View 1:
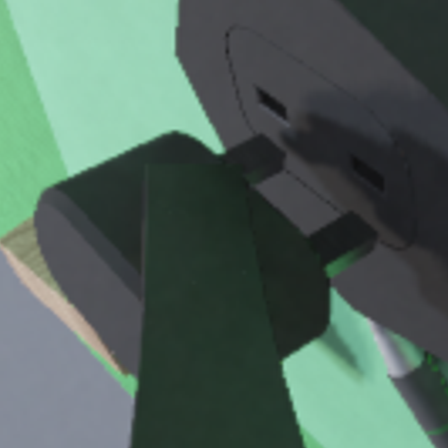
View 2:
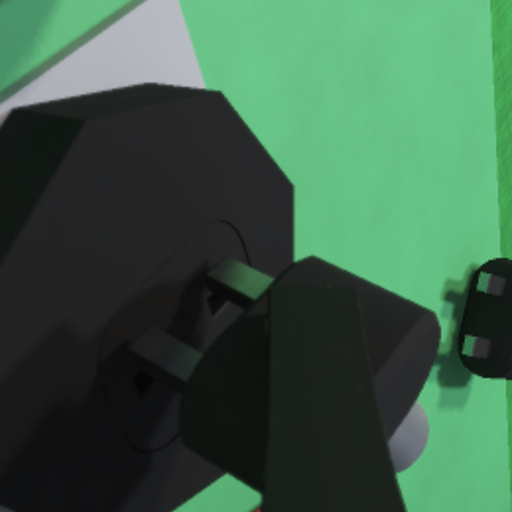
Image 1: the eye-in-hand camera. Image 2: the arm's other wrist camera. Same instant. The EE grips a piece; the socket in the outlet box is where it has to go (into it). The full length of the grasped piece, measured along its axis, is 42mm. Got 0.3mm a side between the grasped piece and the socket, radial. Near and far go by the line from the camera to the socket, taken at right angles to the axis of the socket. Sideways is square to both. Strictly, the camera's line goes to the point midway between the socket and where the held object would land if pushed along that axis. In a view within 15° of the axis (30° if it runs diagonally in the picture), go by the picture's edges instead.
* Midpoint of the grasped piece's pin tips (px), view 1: (318, 188)
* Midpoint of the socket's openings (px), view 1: (317, 138)
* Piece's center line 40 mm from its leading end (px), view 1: (116, 298)
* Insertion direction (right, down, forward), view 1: [0.79, -0.54, 0.28]
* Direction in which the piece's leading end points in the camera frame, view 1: [0.83, -0.34, 0.44]
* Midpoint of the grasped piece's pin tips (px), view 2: (178, 305)
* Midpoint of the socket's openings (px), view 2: (187, 334)
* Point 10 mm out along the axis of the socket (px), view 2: (228, 348)
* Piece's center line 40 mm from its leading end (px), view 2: (374, 411)
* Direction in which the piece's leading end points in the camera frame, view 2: [-0.81, -0.37, 0.45]
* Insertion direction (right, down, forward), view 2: [-0.78, -0.16, 0.61]
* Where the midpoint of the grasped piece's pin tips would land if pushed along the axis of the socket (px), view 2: (168, 302)
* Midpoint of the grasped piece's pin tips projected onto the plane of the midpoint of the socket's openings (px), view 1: (329, 179)
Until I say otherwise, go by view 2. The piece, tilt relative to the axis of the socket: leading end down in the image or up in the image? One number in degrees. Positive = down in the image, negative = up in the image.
-9.2
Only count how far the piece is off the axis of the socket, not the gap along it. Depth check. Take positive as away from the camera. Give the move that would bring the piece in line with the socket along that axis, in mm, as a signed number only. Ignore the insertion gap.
+8
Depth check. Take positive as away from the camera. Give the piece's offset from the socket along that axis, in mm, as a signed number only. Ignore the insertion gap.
-8
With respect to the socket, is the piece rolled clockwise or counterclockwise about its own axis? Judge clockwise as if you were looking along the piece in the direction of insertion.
Clockwise
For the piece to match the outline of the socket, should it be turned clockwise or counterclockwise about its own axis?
Counterclockwise
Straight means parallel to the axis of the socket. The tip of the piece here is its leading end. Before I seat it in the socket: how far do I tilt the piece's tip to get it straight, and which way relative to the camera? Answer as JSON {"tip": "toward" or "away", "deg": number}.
{"tip": "away", "deg": 12.0}
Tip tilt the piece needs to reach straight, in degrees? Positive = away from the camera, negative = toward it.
+12.0°
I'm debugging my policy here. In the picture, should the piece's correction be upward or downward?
Downward
